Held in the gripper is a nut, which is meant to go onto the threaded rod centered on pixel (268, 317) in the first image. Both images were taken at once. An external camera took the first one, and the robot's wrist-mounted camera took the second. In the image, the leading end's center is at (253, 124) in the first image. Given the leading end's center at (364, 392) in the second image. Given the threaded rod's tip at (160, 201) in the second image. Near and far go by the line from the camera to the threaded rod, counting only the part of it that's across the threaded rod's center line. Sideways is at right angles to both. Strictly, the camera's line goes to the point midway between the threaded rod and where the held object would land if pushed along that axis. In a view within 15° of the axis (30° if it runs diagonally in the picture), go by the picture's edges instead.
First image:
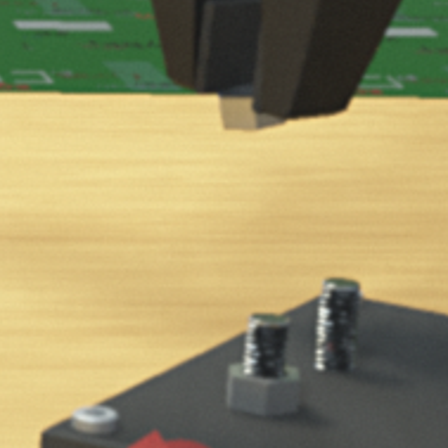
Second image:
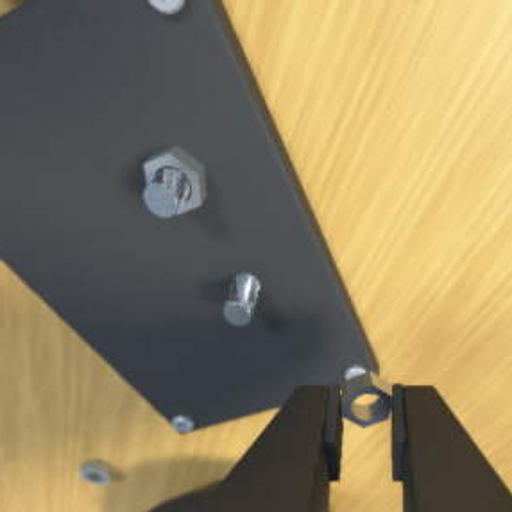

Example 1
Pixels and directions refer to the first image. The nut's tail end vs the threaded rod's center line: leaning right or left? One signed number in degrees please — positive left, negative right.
9
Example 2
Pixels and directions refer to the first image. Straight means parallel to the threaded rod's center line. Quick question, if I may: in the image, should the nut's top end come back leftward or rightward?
It should come back 9° rightward.
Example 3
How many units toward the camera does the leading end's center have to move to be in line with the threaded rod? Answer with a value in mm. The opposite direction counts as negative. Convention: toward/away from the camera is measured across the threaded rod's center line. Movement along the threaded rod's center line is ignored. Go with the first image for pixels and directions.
47.2
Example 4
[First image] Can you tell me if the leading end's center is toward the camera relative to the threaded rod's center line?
No
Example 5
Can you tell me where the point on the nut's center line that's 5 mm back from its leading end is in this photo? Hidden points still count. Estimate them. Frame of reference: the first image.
(250, 91)
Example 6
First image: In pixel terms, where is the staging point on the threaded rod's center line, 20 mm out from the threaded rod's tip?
(279, 179)
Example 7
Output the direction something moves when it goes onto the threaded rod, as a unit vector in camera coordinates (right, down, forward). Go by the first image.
[-0.07, 0.96, 0.26]
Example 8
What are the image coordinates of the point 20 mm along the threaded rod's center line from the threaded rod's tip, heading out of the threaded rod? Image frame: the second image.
(119, 254)
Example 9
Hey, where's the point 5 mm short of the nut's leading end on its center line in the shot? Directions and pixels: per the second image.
(367, 407)
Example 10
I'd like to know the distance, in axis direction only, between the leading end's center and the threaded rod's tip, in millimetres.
17.1 mm
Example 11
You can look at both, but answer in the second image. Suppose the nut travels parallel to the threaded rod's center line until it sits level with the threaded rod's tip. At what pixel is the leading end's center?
(364, 342)
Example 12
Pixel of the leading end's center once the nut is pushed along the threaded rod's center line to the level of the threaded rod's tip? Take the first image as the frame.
(245, 233)
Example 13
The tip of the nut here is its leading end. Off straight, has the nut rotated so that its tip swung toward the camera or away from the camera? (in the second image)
Away from the camera
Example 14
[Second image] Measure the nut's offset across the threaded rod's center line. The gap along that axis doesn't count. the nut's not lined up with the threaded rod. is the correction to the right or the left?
to the left
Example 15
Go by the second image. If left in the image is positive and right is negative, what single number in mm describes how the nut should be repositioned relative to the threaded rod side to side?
+44.7 mm
